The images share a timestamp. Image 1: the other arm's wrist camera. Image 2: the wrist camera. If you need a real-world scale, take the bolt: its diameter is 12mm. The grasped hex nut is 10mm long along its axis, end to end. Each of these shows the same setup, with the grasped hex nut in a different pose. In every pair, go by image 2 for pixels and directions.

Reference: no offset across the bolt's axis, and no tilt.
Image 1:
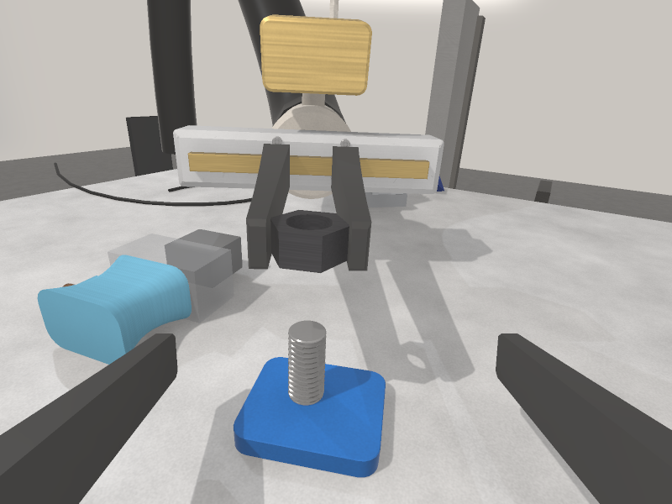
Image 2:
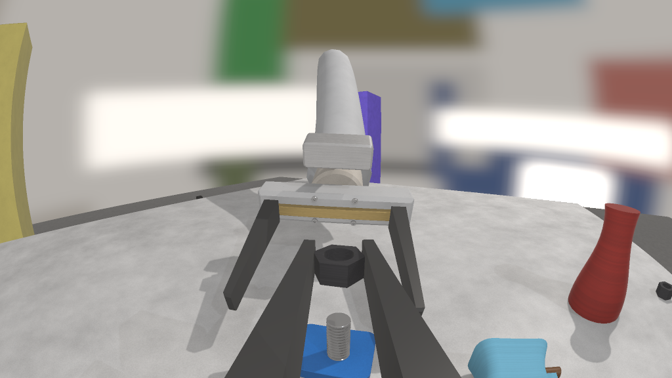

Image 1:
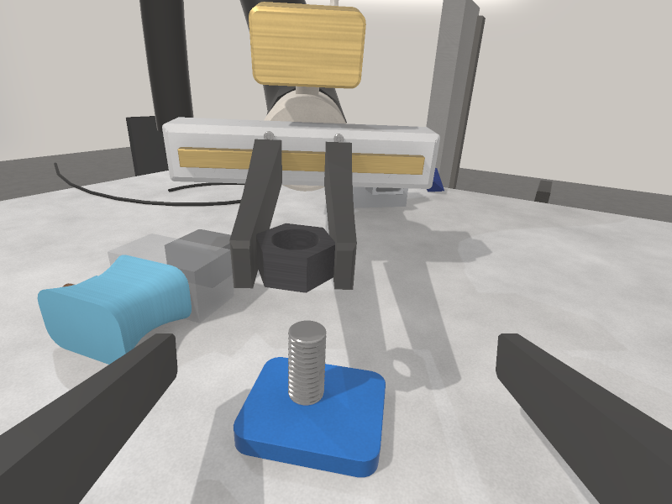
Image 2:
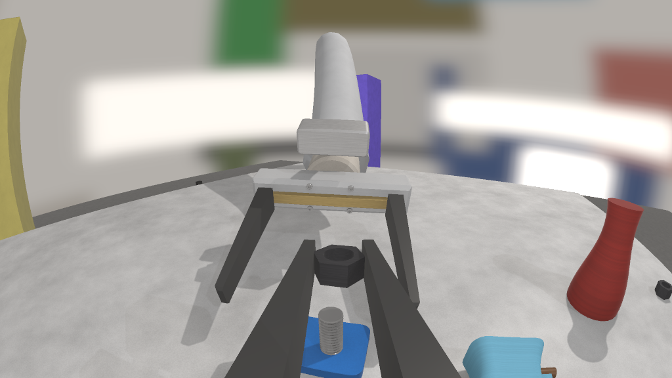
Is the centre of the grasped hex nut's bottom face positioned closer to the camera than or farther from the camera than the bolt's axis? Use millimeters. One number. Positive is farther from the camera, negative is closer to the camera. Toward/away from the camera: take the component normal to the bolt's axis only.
+2.0
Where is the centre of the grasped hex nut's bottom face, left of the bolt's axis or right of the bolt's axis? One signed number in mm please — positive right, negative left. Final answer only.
+3.7
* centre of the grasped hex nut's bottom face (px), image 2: (338, 275)
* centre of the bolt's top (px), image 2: (330, 313)
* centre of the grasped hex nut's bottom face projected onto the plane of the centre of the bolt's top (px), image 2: (338, 311)

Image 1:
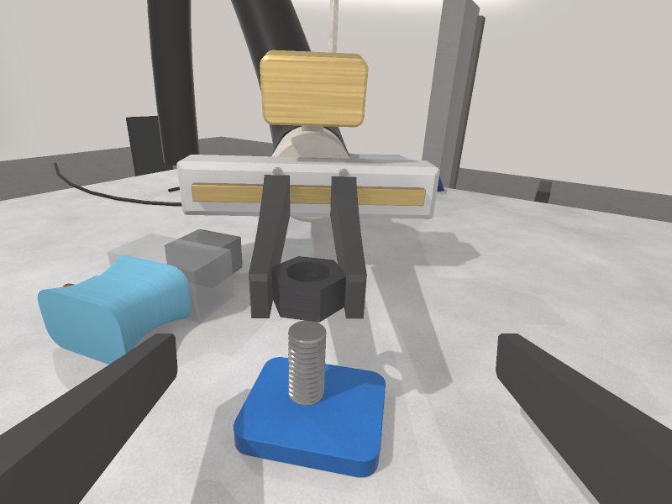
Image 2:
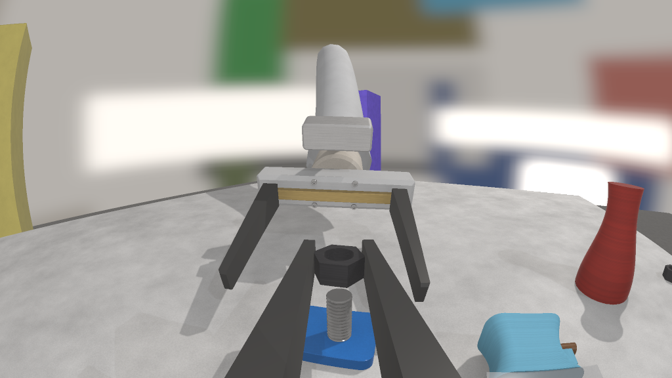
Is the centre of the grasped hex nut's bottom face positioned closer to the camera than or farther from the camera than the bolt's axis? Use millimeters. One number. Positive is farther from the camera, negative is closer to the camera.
+0.3
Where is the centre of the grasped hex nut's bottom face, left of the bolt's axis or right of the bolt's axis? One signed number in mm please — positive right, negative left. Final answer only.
-0.1
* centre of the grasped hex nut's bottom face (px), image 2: (338, 275)
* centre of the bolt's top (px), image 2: (339, 294)
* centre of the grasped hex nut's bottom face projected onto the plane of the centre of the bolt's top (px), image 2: (338, 294)

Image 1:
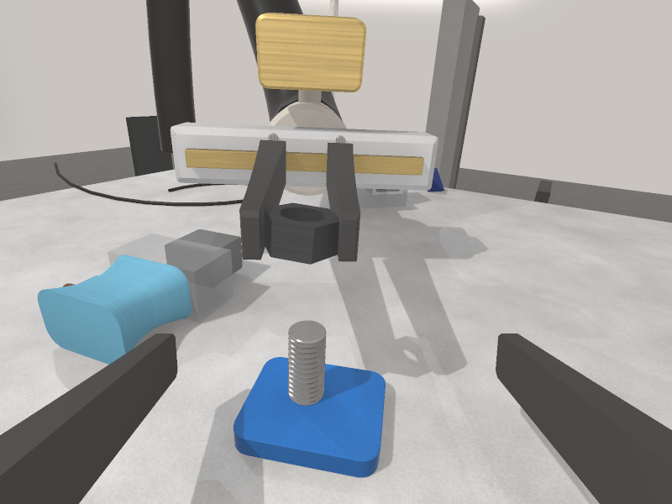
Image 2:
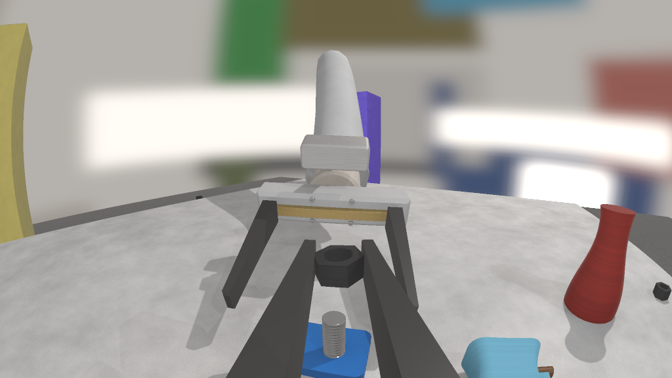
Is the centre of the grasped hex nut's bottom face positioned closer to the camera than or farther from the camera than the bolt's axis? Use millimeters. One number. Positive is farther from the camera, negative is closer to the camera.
-2.9
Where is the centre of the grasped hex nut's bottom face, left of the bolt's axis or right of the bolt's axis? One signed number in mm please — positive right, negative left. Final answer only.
+2.6
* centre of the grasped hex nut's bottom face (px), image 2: (339, 275)
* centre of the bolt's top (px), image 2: (333, 317)
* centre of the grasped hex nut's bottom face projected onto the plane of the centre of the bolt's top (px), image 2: (339, 321)
